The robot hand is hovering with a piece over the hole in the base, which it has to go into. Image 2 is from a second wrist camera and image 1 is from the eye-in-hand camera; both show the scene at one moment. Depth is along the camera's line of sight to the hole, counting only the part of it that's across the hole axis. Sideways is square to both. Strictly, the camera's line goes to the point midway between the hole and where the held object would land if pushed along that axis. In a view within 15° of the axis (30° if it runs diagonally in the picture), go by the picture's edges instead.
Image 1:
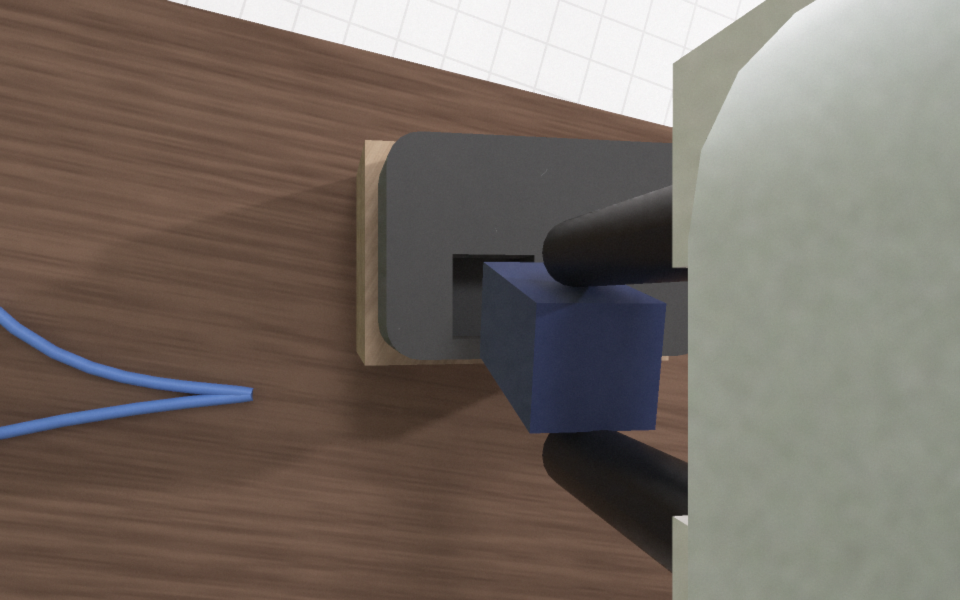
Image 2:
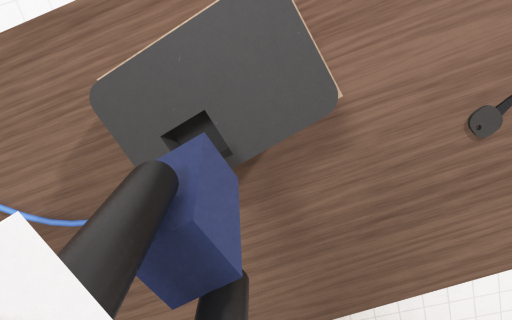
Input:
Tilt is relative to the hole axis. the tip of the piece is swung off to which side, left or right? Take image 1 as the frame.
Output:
right
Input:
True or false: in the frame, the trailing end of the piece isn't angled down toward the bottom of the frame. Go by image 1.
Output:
False
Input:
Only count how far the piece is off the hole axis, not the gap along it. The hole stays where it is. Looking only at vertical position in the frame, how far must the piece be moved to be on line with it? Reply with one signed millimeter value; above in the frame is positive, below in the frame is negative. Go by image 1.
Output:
+3.5 mm
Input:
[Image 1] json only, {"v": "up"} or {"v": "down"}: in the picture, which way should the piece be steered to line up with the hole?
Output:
{"v": "up"}
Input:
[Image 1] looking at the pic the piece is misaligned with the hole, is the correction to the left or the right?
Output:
to the left
